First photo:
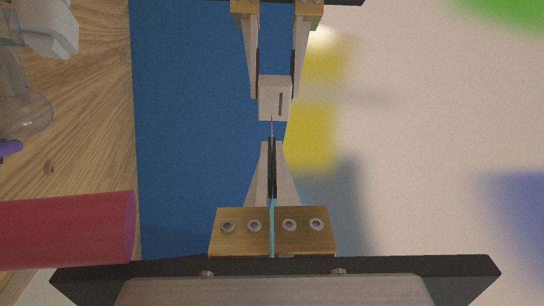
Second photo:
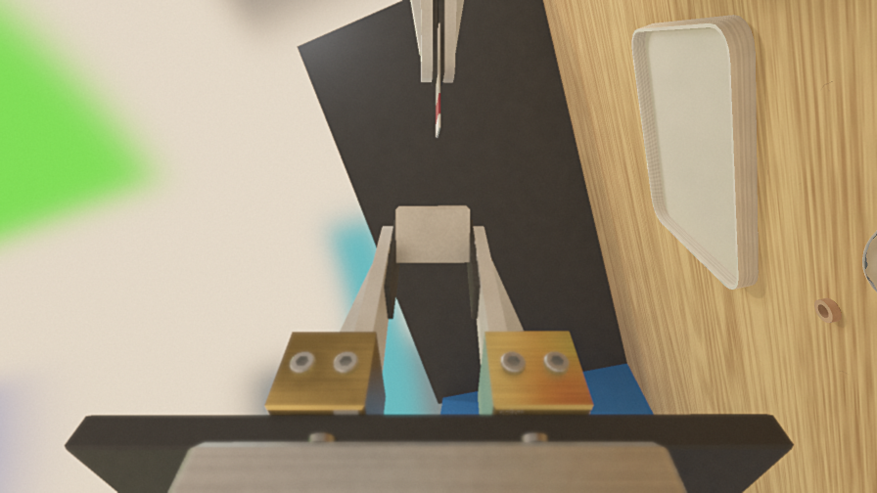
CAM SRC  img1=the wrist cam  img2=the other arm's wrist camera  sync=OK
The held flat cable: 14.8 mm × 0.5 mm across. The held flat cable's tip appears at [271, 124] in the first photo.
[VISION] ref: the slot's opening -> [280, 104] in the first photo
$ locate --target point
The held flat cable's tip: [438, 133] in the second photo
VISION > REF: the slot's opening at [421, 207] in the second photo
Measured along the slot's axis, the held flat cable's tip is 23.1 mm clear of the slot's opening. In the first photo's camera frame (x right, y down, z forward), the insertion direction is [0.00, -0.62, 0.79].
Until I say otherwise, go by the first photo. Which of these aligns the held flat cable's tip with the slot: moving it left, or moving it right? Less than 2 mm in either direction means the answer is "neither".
Right
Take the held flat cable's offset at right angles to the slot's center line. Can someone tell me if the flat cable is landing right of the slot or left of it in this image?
It's landing left of it.
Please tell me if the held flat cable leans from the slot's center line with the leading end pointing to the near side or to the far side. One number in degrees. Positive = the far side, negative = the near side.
0
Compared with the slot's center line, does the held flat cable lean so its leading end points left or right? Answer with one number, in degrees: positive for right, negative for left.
0
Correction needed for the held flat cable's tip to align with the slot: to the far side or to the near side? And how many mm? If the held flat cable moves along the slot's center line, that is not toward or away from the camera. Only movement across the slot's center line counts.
Near side, 0.1 mm
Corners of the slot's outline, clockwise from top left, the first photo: [279, 92], [282, 92], [280, 115], [278, 115]
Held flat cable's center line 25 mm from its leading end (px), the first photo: [272, 152]
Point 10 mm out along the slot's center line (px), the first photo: [280, 112]
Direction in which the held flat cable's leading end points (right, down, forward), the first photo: [0.00, -0.62, 0.79]
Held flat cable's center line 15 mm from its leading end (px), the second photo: [438, 83]
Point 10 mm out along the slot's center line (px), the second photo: [421, 175]
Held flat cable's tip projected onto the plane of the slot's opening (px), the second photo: [438, 207]
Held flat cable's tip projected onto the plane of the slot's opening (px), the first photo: [271, 105]
